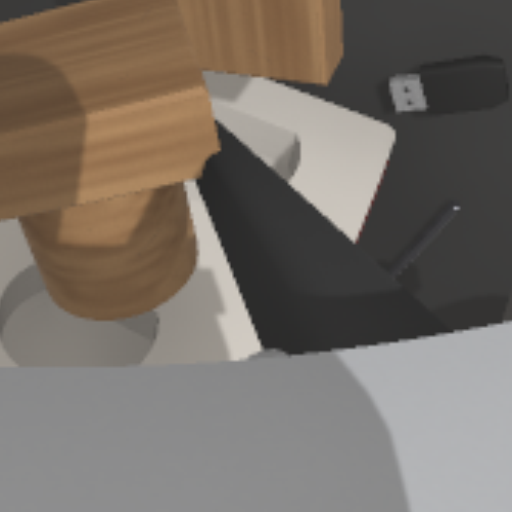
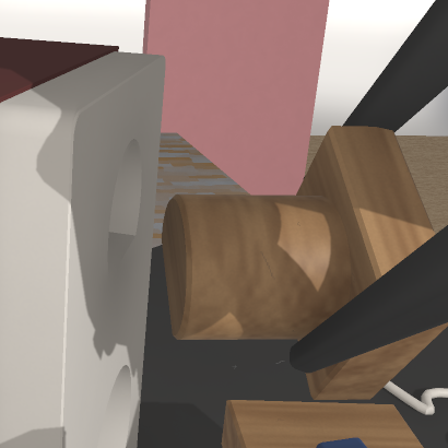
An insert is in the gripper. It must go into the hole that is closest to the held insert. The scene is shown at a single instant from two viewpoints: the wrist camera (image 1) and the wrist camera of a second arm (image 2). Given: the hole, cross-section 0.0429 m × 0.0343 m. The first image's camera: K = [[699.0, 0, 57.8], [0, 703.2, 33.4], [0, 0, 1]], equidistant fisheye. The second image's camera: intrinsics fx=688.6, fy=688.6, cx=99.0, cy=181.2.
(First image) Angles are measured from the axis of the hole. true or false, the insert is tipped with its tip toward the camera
true
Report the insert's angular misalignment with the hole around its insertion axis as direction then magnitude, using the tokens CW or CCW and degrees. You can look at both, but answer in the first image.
CCW 34.8
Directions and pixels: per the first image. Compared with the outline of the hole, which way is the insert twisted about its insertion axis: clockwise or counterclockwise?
It's twisted counterclockwise.
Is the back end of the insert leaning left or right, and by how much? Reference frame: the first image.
Left, 16.7°
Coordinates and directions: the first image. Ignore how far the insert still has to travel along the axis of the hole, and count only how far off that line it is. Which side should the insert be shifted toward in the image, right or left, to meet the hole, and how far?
Left, 10.4 mm
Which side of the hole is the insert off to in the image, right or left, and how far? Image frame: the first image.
Right, 10.4 mm
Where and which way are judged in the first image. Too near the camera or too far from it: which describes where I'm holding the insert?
Too far from it.
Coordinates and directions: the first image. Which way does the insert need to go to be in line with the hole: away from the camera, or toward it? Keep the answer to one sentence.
It needs to go toward the camera.
